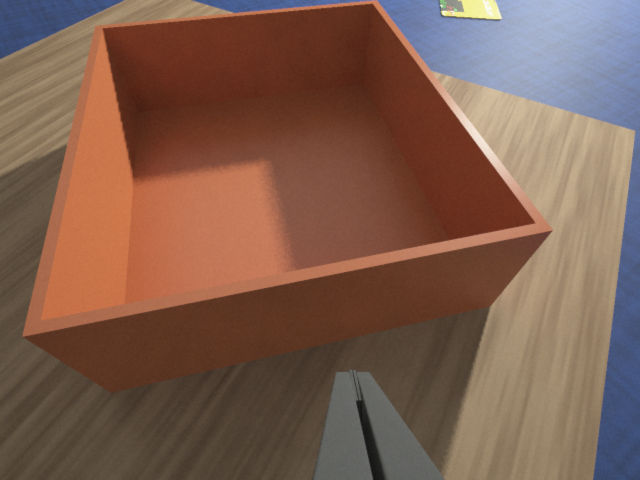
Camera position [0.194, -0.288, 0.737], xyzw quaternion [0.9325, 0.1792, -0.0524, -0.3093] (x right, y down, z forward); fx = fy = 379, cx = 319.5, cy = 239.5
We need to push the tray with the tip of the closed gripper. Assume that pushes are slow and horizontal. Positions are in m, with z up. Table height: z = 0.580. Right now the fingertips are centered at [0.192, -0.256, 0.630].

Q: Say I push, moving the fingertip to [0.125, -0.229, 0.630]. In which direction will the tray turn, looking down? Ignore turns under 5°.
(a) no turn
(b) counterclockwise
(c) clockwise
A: c

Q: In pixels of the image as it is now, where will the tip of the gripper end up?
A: [195, 238]

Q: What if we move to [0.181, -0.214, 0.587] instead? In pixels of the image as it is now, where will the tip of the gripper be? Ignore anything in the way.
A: [350, 308]
